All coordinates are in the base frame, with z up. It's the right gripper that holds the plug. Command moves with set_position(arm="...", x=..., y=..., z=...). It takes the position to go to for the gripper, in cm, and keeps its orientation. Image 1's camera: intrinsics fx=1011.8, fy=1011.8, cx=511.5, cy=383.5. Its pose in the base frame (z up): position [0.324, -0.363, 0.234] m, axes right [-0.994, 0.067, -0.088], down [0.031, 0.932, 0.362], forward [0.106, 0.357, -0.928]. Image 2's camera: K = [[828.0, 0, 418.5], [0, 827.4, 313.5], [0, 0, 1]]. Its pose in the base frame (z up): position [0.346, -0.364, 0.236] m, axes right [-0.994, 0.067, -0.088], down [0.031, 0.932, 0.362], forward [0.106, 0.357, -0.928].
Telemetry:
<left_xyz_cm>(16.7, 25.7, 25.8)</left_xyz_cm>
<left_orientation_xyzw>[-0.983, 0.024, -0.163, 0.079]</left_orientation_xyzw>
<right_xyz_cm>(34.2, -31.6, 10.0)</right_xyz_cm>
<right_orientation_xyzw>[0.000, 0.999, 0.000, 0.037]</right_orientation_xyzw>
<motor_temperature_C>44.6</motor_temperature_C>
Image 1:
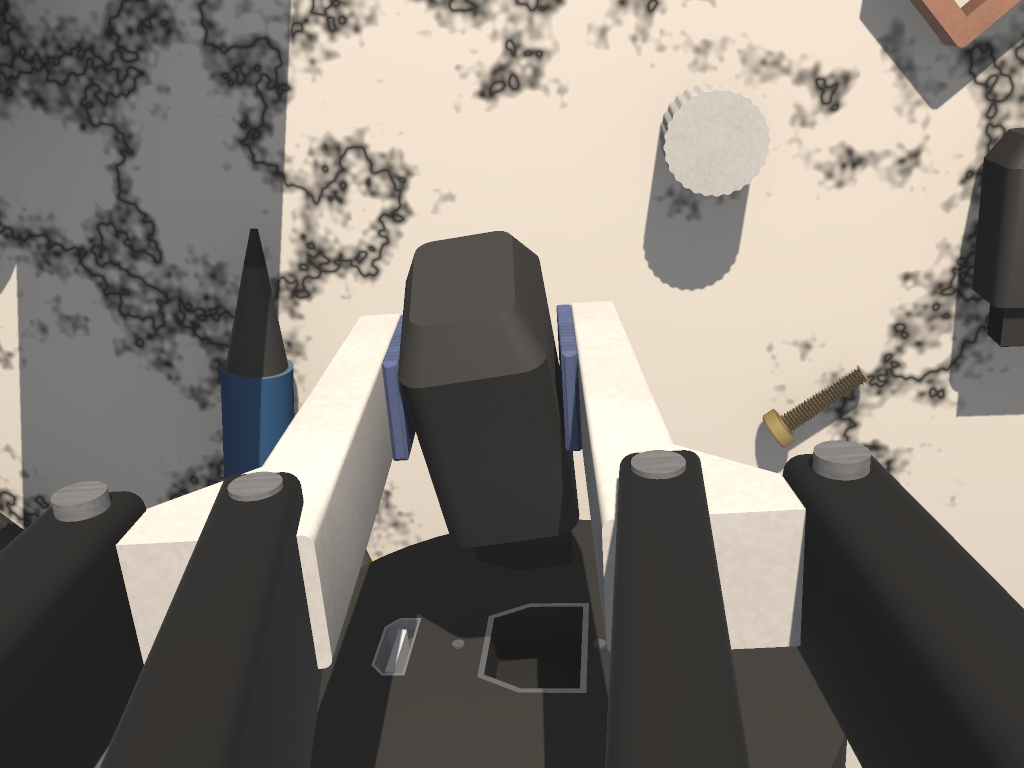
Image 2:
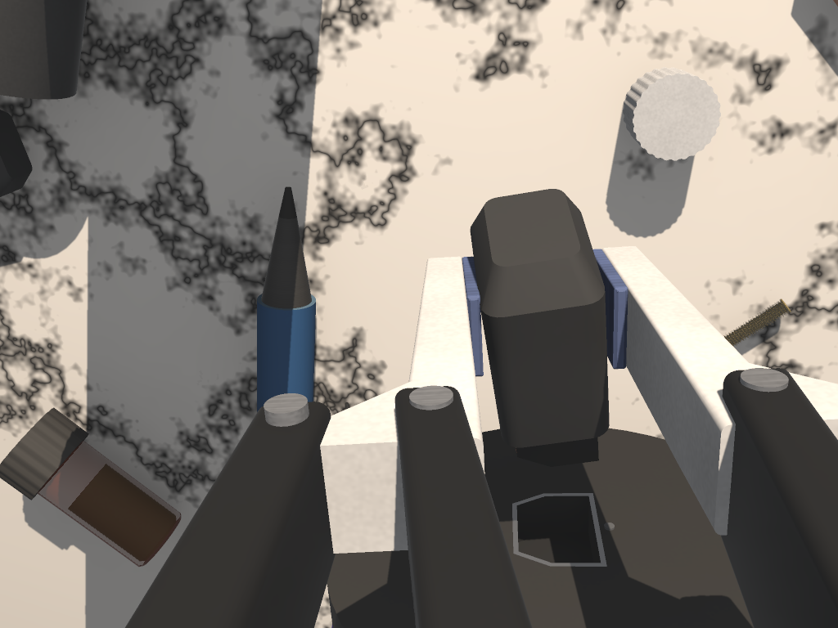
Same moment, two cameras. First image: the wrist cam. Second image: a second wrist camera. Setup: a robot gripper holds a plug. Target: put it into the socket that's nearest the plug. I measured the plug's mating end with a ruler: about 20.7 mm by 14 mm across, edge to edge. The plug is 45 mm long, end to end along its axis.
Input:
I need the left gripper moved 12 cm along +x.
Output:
set_position(arm="left", x=28.7, y=25.7, z=25.8)
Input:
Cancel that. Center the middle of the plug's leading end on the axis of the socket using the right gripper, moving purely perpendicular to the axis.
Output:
set_position(arm="right", x=34.1, y=-31.6, z=10.2)
